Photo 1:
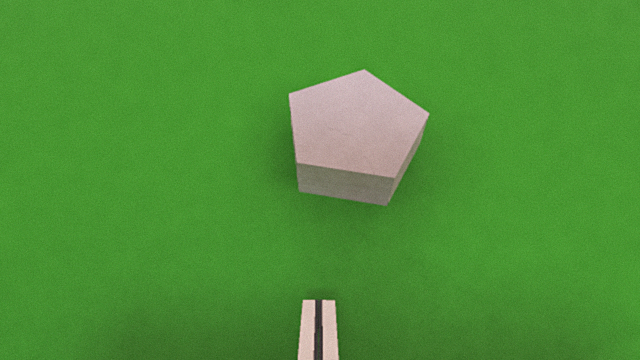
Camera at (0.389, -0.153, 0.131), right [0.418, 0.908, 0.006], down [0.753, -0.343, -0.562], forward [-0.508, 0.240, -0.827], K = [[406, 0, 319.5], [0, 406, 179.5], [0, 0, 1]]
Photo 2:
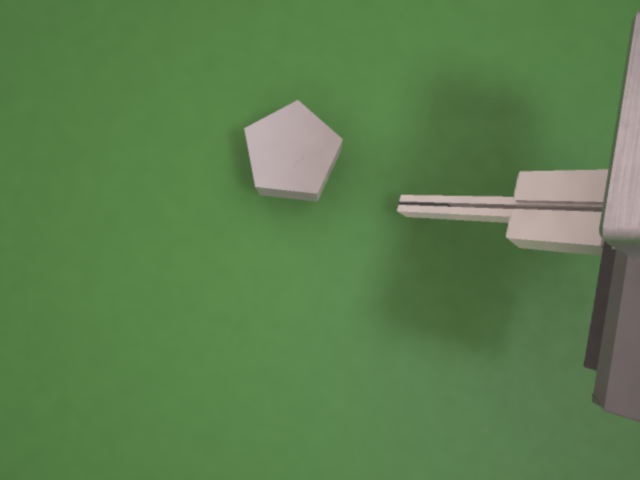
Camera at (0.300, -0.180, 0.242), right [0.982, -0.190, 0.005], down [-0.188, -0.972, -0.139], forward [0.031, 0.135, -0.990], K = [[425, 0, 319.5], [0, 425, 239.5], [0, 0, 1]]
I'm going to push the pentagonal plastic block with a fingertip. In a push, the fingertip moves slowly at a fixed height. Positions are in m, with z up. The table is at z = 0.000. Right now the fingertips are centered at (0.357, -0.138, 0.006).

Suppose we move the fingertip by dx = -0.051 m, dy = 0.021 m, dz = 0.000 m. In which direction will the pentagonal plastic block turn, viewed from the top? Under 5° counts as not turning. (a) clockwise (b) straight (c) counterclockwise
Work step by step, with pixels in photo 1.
The push goes from (318, 314) to (314, 167).
In photo 1, it goes mostly up.
The center of mass is at (352, 136). Projected to the push's height, it's at (352, 141).
The push's line passes left of the center of mass.
Pushing up, left of the center of mass, turns it clockwise.
Answer: a

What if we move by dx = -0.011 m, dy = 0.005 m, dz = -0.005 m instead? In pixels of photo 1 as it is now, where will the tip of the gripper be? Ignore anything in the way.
(319, 281)

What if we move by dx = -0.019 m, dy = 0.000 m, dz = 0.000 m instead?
(294, 261)
